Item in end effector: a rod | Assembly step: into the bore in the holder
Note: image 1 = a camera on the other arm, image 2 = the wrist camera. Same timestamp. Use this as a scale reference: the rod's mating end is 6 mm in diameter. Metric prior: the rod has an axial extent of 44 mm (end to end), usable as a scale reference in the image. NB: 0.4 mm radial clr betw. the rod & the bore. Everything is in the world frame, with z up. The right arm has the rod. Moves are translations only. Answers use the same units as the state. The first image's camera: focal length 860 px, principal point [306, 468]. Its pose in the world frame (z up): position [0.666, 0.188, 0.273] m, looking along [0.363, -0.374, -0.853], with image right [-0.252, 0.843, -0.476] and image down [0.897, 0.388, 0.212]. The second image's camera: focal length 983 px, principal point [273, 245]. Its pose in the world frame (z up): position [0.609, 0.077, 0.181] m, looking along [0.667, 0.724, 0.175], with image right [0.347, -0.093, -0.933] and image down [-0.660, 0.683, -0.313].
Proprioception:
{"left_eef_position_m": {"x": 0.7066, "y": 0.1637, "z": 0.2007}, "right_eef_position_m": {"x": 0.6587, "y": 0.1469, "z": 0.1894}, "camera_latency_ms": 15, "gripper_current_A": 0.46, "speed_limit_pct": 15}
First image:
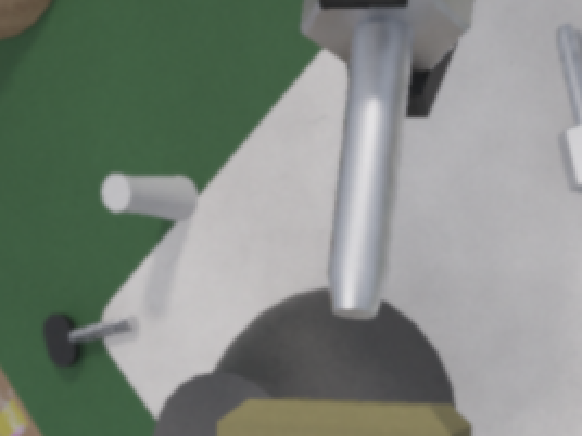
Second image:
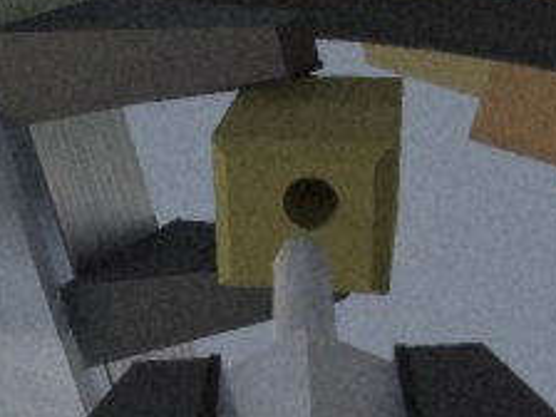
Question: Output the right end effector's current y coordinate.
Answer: 0.1469
